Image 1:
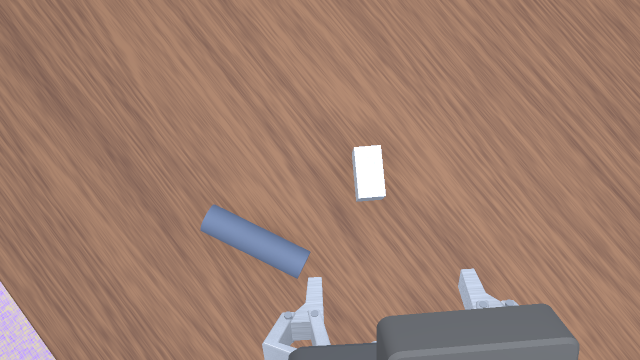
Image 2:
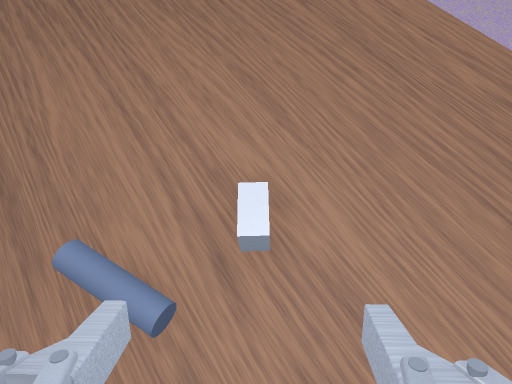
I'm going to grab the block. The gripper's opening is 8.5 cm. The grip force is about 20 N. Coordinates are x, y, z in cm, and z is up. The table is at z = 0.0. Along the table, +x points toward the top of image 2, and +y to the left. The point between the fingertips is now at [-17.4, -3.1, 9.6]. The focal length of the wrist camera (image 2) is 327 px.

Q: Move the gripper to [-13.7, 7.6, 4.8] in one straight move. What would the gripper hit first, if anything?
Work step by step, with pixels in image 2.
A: Path of the gripper's tip: [243, 322] to [59, 263]
Height above the table: 9.6 cm to 4.8 cm
Nothing is in the way.
Answer: Nothing

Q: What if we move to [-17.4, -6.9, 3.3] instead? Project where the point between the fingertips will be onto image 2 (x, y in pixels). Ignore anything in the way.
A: [323, 338]

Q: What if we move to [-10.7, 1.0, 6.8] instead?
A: [172, 197]

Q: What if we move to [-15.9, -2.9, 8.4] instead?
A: [241, 286]

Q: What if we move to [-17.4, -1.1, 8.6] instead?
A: [193, 325]

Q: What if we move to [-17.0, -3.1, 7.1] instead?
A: [248, 319]

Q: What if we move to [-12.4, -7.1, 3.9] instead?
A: [320, 243]

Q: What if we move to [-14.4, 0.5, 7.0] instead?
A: [172, 262]
